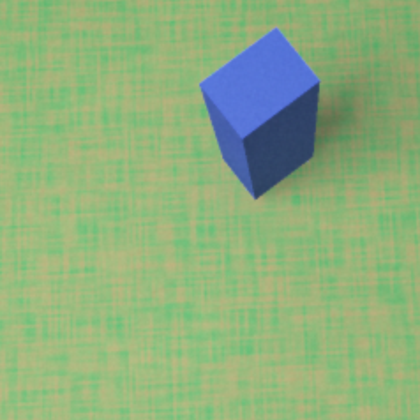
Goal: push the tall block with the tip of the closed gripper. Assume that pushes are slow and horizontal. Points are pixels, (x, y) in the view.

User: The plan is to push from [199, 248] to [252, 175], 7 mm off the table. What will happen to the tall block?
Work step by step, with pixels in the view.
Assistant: In the view, it goes mostly up.
The center of mass is at [264, 125]. Projected to the push's height, it's at [267, 154].
The push's line passes through the center of mass.
Pushing up, through the center of mass, slides it with almost no turn.
Answer: It slides along with almost no turn.
